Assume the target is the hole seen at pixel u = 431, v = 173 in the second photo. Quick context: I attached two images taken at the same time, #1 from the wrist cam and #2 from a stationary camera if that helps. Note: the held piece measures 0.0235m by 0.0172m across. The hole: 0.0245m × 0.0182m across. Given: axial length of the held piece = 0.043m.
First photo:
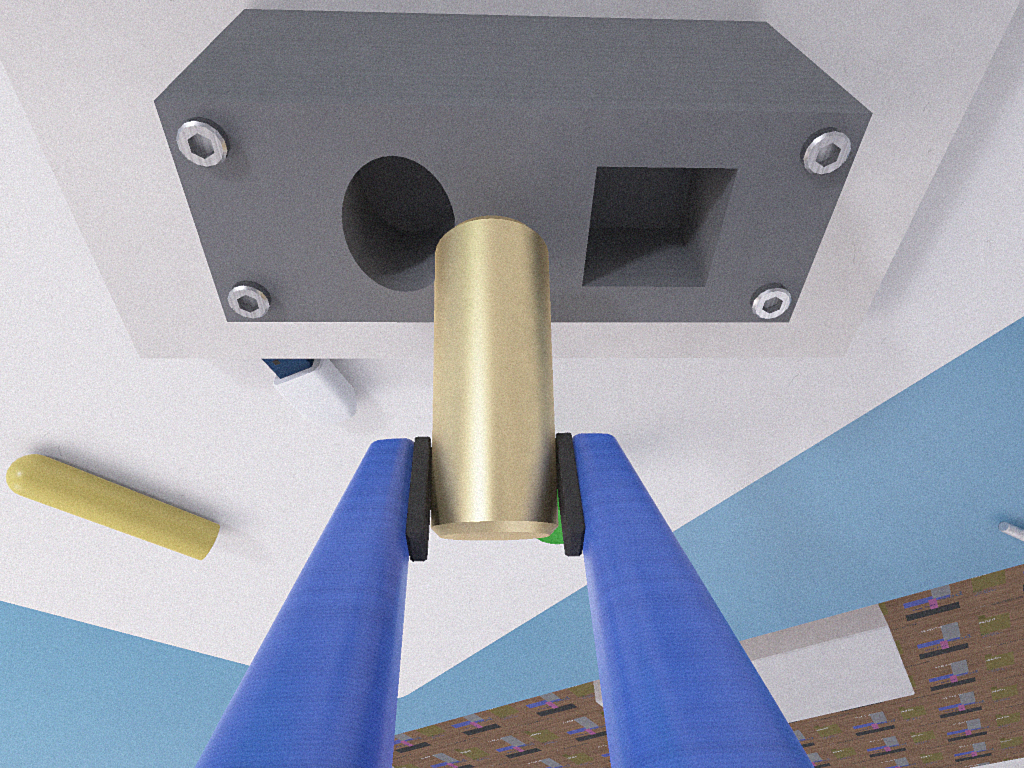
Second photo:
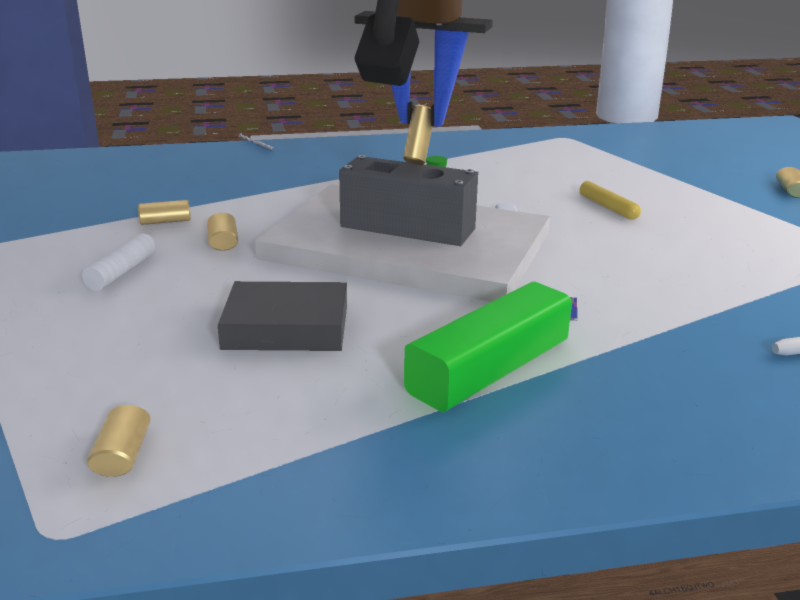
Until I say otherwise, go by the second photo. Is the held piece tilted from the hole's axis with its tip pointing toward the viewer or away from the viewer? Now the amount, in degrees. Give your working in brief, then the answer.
If it were straight, the held piece would be seen about 72° from end-on
It's seen about 101° from end-on
Its back end leans 101 - 72 = 29° away from the viewer, so its tip points toward the viewer
=> Toward, 29 degrees
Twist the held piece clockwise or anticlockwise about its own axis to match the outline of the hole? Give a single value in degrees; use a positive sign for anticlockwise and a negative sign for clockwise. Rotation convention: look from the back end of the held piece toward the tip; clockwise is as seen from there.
-2
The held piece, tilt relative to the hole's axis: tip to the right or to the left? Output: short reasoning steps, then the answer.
Tip at [413, 161]
30 mm back along its center line: [421, 124]
If it were straight, that would be at [414, 124]
The difference has a component of 6.6 px to the right
At about 1.29 px/mm, that's 6.6 / 1.29 = 5.1 mm
Its back end leans asin(5.1 / 30) = 10° that way, so its tip points to the left
=> Left
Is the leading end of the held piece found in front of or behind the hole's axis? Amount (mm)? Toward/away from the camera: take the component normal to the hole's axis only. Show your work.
The second photo: tip at [413, 161], hole at [431, 173]
The first photo: tip at [492, 251], hole at [399, 229]
Let g be the gap along the axis, d the offset away from the second photo's camera, and s the offset to the right in the second photo
s ≈ -14.2 mm
In the second photo it looks 8.8 mm out along the axis: 0.94 g + 0.33 d = 8.8
In the first photo it looks 0.4 mm out along the axis: 0.51 g + 0.73 d + 0.46 s = 0.4
Solving: g = 8.0 mm, d = 3.9 mm
=> Behind, 3.9 mm
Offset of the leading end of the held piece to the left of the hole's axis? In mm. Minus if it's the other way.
14.2
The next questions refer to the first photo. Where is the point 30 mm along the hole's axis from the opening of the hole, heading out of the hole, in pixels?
[379, 348]
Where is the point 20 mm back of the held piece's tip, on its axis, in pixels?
[493, 376]
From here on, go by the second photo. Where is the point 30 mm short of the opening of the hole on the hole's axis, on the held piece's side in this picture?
[432, 136]
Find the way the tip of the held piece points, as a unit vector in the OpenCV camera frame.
[-0.19, 0.98, -0.03]
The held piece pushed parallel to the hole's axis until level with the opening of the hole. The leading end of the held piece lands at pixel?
[413, 171]
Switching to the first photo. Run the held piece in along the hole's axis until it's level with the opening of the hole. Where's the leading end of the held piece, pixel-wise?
[491, 225]
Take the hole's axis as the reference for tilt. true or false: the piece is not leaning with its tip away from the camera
true
